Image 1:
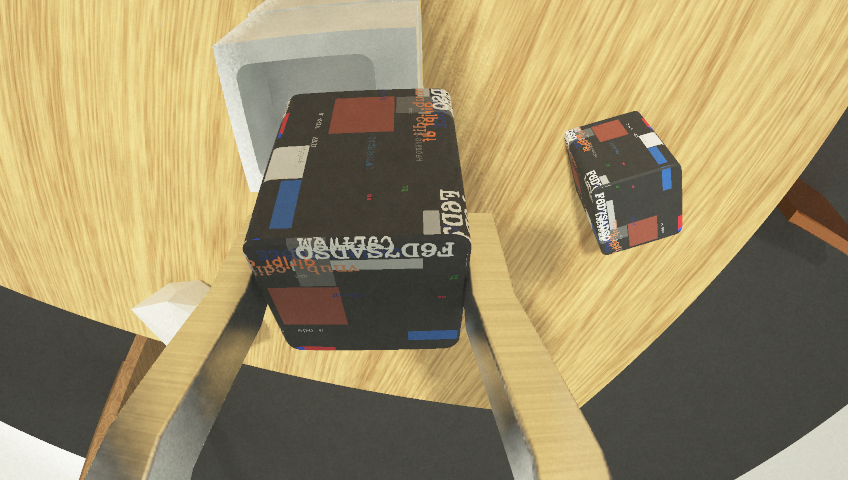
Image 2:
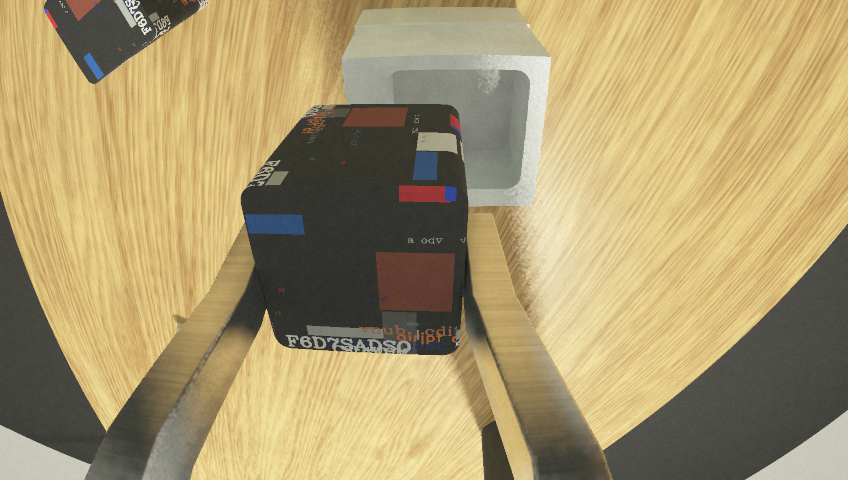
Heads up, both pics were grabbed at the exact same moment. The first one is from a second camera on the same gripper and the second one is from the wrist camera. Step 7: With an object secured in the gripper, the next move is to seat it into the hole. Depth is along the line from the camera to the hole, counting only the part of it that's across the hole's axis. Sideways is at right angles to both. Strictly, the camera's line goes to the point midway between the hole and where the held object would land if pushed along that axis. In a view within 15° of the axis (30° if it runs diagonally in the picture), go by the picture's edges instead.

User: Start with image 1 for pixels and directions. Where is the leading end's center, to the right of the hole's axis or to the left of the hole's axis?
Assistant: right

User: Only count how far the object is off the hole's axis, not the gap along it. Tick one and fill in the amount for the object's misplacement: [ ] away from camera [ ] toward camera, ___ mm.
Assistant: Toward camera, 10.9 mm

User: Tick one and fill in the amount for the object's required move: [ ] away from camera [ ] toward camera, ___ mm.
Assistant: Away from camera, 10.9 mm

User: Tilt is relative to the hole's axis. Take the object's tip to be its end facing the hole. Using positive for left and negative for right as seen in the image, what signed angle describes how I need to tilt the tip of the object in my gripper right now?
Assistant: -4°

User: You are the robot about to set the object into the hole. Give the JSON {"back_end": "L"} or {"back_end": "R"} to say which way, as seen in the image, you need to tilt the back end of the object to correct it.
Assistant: {"back_end": "L"}

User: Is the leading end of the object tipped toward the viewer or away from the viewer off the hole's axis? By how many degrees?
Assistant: 6° toward

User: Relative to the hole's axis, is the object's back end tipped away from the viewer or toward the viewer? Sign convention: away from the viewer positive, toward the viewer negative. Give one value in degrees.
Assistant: 6

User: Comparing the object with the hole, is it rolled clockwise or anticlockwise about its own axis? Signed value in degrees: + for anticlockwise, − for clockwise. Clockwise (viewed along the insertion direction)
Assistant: -1

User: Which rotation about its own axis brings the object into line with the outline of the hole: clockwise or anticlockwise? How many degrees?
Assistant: 1° anticlockwise

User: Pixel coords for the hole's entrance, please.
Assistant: (310, 122)

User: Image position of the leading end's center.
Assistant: (373, 153)

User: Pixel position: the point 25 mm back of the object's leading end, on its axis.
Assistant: (369, 205)

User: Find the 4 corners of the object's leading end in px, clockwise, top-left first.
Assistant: (289, 95), (448, 89), (443, 202), (313, 206)

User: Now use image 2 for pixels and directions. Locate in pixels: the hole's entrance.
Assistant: (458, 133)

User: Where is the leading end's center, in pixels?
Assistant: (383, 173)

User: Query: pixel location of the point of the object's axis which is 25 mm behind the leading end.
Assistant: (374, 208)

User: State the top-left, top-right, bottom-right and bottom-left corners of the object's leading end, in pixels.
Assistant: (308, 107), (456, 106), (451, 233), (322, 231)

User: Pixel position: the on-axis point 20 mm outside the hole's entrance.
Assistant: (461, 159)

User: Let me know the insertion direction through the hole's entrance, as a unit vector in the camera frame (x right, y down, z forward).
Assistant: [0.00, -0.66, 0.75]

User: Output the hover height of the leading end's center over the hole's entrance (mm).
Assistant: 27.1

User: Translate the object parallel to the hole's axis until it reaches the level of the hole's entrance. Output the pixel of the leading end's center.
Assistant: (388, 136)

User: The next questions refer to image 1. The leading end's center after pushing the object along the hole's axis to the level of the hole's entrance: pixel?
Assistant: (379, 117)
